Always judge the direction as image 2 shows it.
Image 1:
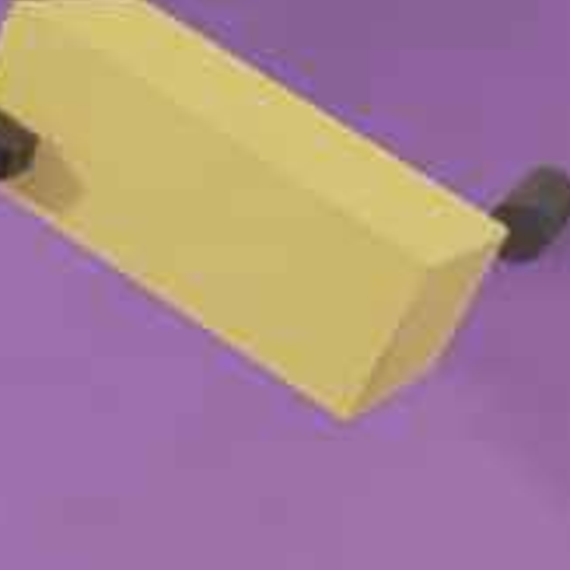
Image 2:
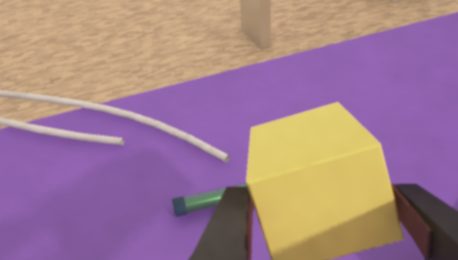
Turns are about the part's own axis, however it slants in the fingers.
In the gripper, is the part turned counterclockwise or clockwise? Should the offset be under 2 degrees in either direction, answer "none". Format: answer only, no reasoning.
Counterclockwise
